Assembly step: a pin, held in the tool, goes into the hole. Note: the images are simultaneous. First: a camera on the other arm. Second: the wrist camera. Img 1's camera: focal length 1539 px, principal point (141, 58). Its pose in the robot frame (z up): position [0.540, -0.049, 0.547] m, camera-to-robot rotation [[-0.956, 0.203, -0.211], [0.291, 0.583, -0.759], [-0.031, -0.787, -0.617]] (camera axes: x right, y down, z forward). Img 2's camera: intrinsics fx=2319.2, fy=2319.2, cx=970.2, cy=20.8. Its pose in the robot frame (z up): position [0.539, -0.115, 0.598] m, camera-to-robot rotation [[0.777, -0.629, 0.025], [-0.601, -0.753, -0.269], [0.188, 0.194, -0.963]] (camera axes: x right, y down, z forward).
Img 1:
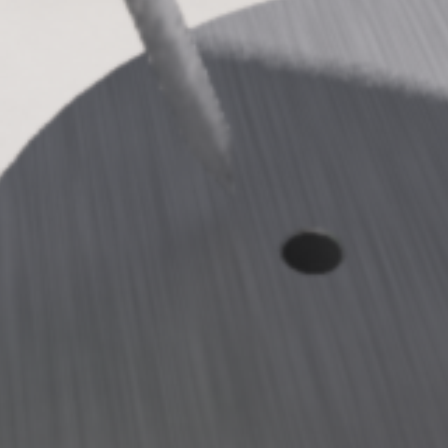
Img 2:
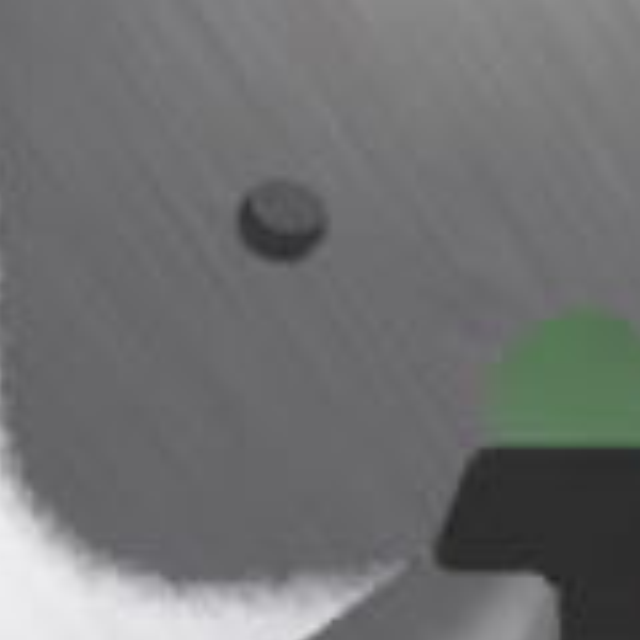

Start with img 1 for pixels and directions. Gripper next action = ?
Tilt the pin's tail end 19.8° to the right and 7.4° nearer to the camera, pivoting on its leading end. Shift the pin 7 mm to the right and 5 mm nearer to the camera. Then guide it straight in.
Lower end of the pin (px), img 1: (231, 193)
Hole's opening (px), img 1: (312, 250)
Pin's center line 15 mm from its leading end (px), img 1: (174, 59)
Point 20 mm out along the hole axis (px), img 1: (321, 74)
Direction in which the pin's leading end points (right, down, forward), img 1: [0.36, 0.82, 0.45]
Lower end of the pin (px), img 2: (418, 269)
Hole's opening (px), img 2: (280, 224)
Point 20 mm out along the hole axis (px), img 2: (245, 323)
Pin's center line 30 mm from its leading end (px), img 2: (602, 425)
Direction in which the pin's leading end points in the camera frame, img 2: [-0.53, -0.19, 0.83]
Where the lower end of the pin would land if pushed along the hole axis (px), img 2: (419, 262)
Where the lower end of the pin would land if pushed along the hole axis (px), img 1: (231, 206)
